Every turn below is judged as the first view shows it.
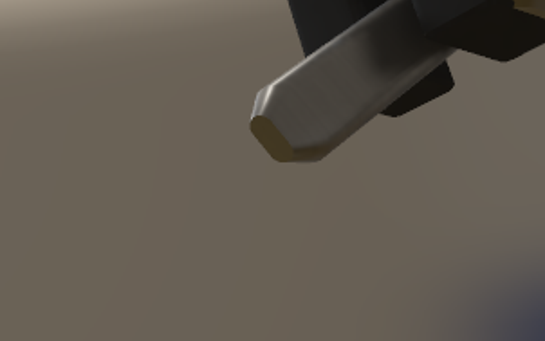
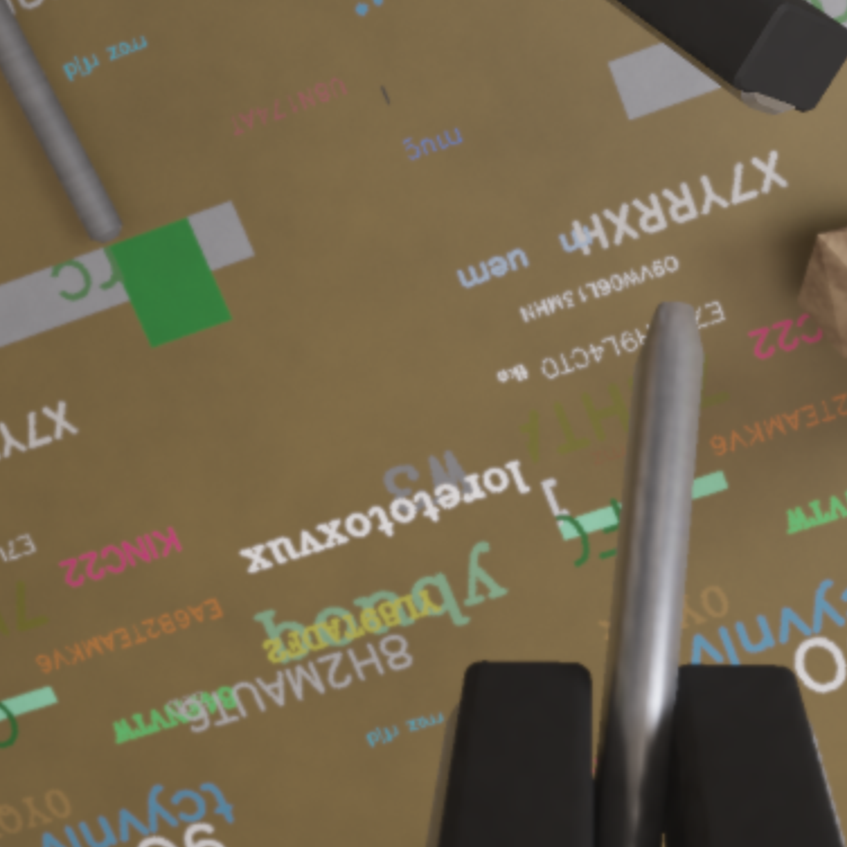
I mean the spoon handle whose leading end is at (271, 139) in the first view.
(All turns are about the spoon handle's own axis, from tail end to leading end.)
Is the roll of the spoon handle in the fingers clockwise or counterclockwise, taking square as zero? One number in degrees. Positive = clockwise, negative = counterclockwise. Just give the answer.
-6
